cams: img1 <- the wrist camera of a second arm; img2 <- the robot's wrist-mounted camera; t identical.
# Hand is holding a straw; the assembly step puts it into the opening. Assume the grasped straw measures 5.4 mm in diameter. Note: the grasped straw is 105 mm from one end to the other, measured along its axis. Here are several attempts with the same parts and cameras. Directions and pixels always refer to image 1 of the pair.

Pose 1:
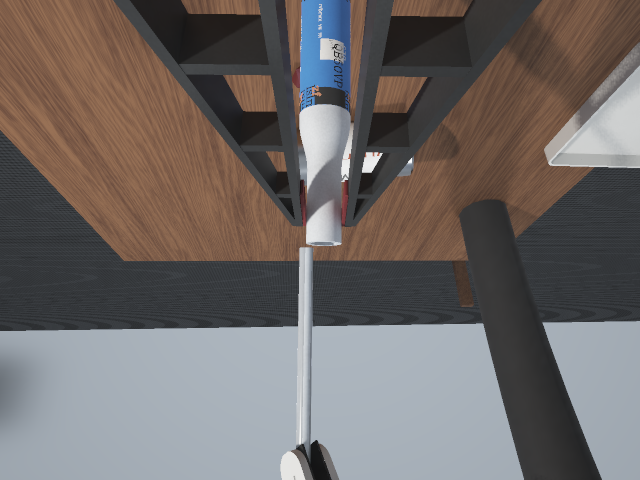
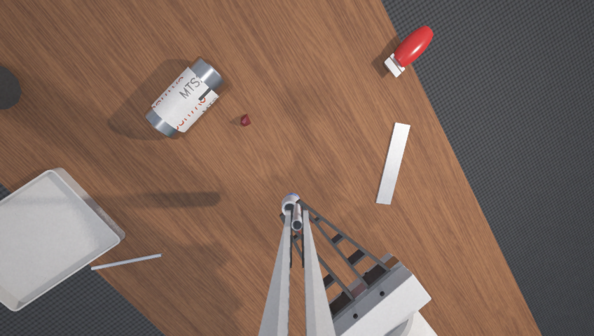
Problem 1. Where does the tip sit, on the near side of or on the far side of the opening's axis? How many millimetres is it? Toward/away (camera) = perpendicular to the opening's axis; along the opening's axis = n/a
2 mm to the near side
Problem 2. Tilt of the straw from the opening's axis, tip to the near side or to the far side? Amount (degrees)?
0 degrees

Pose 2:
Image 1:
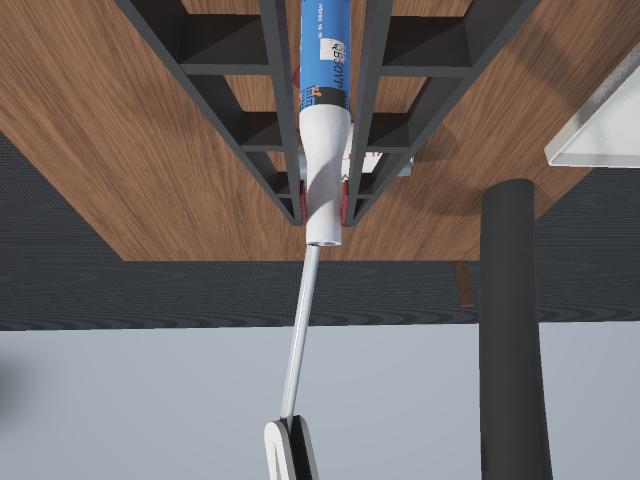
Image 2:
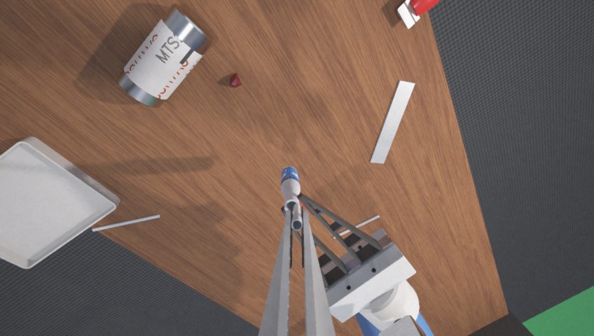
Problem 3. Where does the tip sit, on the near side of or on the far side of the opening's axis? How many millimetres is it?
2 mm to the near side
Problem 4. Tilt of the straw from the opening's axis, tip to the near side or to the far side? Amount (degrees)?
16 degrees to the near side

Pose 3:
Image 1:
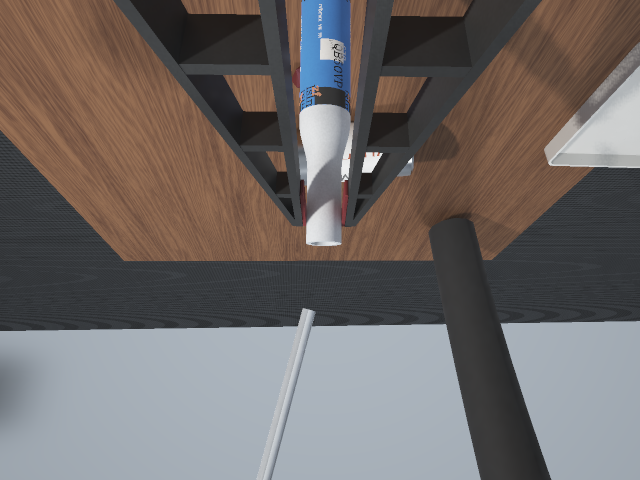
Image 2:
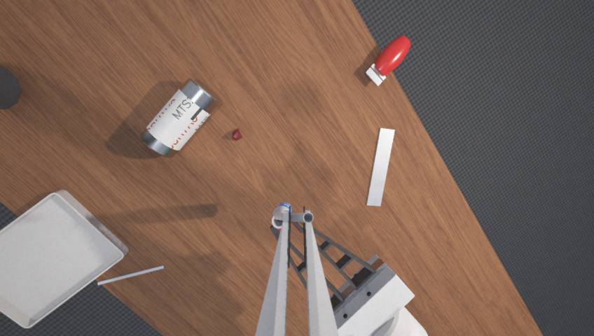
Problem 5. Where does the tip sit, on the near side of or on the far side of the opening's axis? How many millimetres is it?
6 mm to the far side
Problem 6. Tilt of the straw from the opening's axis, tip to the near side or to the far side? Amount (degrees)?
3 degrees to the far side

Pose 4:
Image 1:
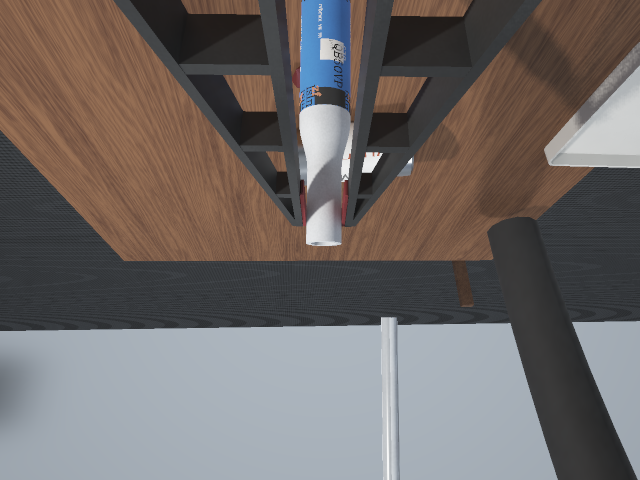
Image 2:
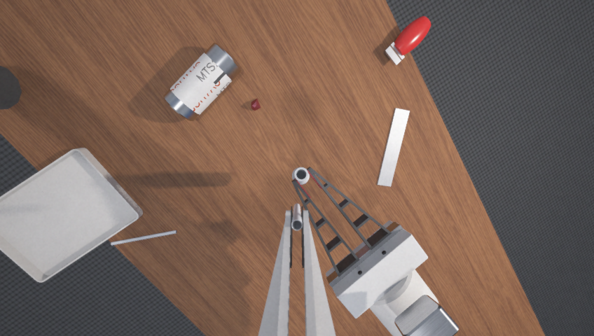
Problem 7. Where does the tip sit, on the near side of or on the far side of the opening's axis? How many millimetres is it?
19 mm to the near side
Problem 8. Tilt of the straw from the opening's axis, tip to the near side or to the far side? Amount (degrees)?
0 degrees

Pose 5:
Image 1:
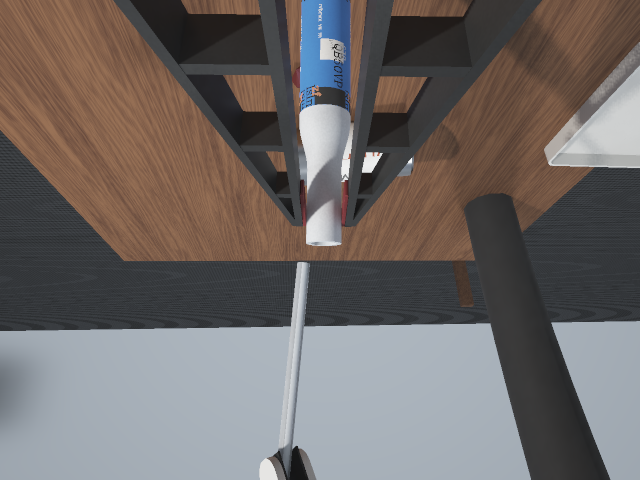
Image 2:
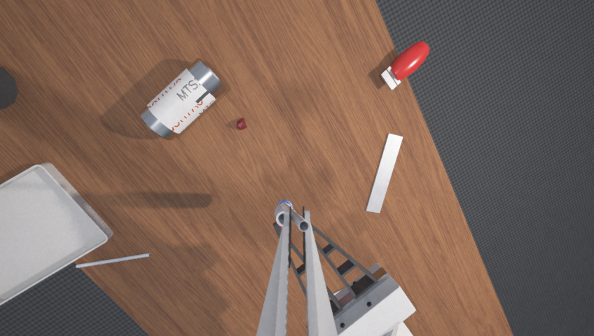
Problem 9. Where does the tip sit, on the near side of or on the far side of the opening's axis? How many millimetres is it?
11 mm to the far side
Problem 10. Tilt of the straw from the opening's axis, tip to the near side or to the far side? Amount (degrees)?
4 degrees to the far side
